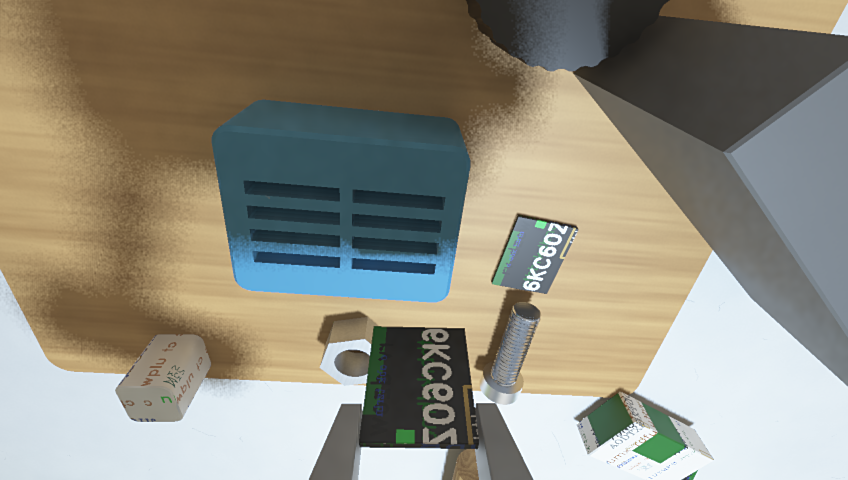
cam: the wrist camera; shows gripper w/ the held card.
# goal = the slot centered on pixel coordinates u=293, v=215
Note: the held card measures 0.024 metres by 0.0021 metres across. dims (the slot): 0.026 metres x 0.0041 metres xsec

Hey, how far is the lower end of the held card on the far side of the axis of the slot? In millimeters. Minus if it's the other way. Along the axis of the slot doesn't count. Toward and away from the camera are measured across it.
12
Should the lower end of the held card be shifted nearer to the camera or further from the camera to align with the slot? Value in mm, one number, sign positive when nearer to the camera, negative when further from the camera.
12
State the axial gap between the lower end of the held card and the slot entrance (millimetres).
24 mm
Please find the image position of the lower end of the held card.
(419, 329)
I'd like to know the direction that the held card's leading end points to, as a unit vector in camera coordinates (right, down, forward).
[-0.01, -0.55, 0.84]
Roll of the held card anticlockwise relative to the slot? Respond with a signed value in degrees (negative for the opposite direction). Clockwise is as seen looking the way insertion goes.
4
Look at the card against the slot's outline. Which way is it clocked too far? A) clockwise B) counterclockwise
B
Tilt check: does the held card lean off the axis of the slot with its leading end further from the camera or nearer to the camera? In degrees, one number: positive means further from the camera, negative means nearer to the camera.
-2
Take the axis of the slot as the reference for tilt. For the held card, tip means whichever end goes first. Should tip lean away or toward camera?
away
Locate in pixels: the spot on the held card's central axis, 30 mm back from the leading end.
(419, 436)
